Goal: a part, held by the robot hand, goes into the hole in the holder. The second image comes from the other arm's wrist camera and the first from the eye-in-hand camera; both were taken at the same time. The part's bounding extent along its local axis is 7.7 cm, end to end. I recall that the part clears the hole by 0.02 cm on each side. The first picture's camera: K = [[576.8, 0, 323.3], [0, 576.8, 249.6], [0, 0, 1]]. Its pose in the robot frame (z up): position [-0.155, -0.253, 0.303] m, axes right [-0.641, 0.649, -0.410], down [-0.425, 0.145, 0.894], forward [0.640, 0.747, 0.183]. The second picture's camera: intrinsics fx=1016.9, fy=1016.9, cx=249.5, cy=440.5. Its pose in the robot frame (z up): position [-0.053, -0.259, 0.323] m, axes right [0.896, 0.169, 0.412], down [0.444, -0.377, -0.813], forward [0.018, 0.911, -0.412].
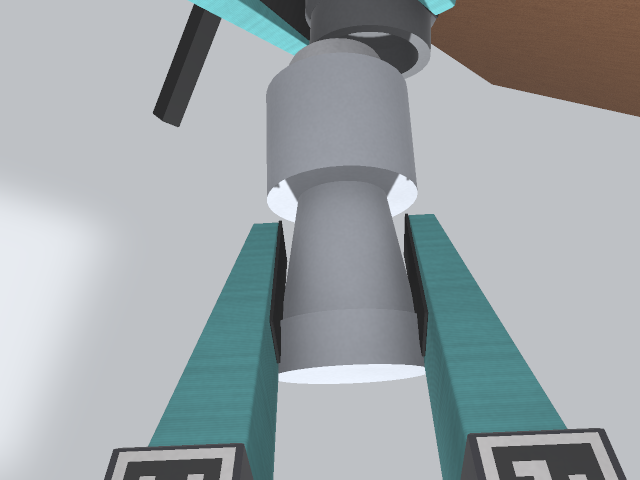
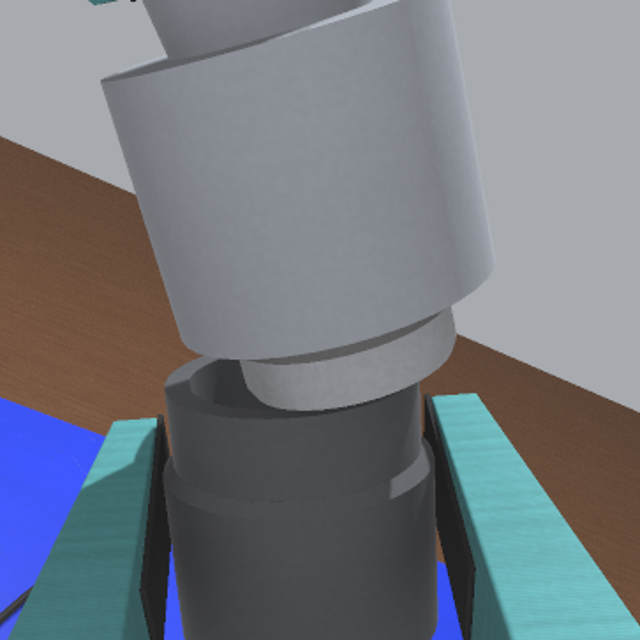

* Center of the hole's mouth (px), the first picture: [369, 57]
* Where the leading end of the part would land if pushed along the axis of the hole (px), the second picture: [352, 383]
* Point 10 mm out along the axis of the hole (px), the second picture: [284, 291]
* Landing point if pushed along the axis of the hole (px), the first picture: [335, 60]
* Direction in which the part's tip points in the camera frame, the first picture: [-0.04, -0.95, 0.32]
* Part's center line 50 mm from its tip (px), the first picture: [345, 255]
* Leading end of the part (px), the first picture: [335, 68]
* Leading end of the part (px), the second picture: [351, 364]
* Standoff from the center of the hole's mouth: 2.3 mm
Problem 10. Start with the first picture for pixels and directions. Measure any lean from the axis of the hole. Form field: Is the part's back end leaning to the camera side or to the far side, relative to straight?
The back end leans 10° to the camera side.
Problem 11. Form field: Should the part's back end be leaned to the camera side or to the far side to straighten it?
The back end should be leaned 10° to the far side.
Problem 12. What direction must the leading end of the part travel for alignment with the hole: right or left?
Right
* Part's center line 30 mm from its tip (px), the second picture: [285, 95]
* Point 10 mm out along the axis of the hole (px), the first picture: [368, 95]
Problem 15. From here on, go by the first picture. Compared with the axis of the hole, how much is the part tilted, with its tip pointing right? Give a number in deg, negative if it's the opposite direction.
-5
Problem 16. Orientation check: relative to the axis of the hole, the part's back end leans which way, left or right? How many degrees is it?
Right, 5°
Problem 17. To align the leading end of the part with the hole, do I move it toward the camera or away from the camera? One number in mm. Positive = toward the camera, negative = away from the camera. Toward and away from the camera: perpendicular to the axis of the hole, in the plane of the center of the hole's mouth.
+1.6
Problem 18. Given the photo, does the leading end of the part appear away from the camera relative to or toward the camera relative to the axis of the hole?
Away
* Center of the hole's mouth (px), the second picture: [290, 373]
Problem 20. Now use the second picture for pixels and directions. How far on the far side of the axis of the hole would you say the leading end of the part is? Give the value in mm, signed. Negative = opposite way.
-5.0
